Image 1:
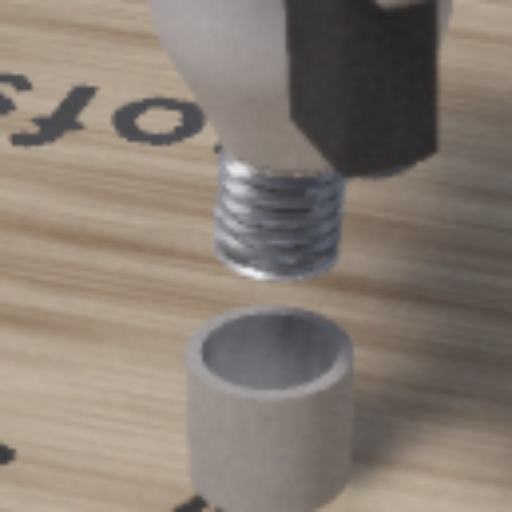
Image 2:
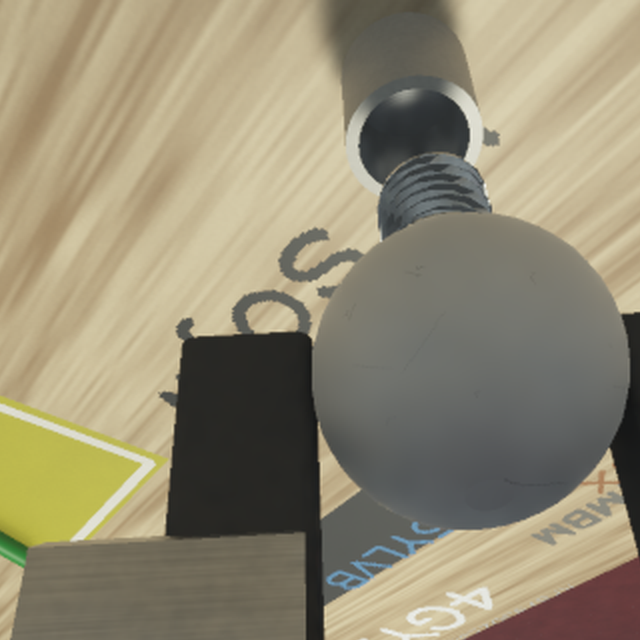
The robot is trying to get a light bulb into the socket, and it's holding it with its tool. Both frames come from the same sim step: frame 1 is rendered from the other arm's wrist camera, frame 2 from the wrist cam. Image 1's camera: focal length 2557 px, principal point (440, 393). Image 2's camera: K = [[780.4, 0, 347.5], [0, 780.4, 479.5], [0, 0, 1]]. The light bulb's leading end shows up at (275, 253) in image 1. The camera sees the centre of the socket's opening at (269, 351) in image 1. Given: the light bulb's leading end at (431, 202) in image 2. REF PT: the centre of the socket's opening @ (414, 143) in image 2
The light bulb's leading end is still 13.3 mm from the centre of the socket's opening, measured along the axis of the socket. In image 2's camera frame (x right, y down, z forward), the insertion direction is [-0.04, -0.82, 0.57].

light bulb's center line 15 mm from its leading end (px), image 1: (287, 130)
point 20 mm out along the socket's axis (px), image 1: (269, 196)
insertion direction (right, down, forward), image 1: [-0.04, 0.82, 0.58]
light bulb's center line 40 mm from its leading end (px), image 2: (477, 434)
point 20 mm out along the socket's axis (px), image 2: (428, 238)
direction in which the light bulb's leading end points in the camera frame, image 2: [-0.04, -0.77, 0.64]
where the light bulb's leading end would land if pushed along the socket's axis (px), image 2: (421, 141)
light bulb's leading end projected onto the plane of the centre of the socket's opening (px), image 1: (275, 354)
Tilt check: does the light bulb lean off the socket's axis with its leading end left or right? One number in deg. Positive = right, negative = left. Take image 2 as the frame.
-1
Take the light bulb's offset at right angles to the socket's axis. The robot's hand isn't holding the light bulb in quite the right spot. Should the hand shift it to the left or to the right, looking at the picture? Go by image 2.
It should shift it to the left.
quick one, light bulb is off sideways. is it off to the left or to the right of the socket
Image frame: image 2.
to the right
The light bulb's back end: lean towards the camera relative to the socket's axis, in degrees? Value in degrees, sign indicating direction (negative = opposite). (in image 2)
+5
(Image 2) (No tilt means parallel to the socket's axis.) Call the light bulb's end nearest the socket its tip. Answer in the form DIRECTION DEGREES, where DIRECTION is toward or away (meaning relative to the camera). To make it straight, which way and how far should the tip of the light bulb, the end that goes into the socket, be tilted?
toward 5
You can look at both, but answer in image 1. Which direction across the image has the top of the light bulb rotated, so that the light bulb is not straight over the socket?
Right
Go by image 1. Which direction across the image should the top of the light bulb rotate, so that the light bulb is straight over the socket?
Left
